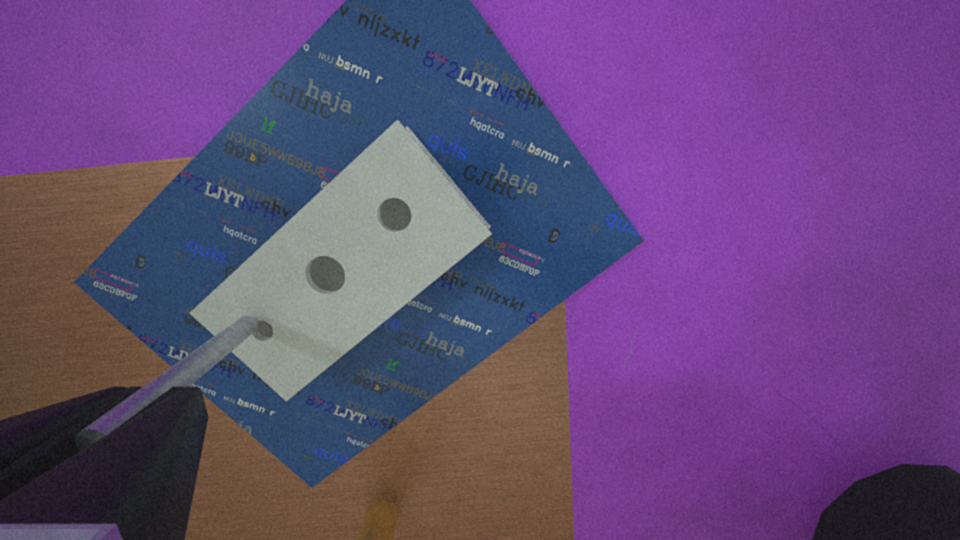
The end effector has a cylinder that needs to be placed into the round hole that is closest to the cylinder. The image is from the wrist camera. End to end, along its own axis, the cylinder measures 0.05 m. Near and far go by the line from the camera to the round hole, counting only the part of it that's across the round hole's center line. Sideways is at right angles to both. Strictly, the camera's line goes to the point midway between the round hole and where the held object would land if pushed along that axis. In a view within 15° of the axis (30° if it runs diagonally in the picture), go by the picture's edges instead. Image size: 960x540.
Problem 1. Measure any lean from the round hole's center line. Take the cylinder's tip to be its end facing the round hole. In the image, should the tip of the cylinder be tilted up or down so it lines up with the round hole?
down

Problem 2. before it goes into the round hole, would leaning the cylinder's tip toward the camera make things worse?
no

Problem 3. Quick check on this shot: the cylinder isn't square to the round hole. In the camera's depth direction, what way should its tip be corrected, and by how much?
Toward the camera, 2°

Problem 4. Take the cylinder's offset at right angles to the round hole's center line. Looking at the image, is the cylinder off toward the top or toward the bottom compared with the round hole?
It's off toward the top of the image.
